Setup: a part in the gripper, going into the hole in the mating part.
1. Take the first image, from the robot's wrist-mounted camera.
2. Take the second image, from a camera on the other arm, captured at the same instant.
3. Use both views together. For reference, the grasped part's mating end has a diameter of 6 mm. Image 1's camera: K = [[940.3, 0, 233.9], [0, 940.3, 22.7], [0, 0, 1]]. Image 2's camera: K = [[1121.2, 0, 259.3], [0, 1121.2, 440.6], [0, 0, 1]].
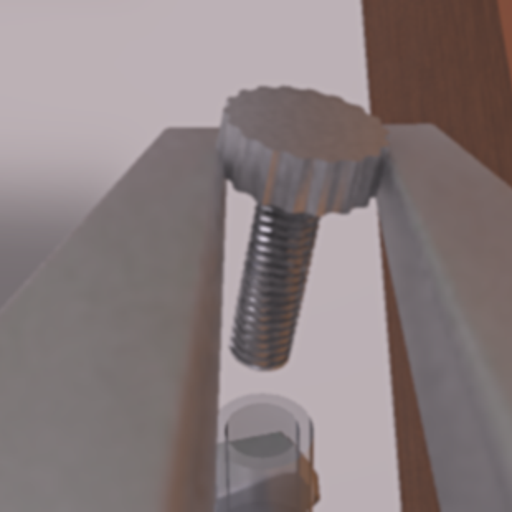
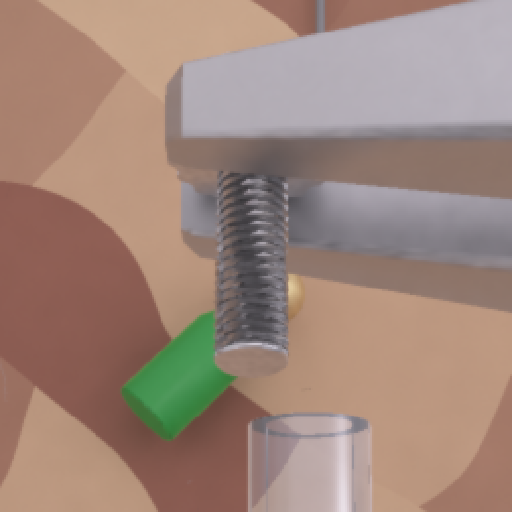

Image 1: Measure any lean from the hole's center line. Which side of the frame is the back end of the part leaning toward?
Right

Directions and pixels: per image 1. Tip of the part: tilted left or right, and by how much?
Left by 10°

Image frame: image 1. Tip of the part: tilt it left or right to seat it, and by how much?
Right by 10°

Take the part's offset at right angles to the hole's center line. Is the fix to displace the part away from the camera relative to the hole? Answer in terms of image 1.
No
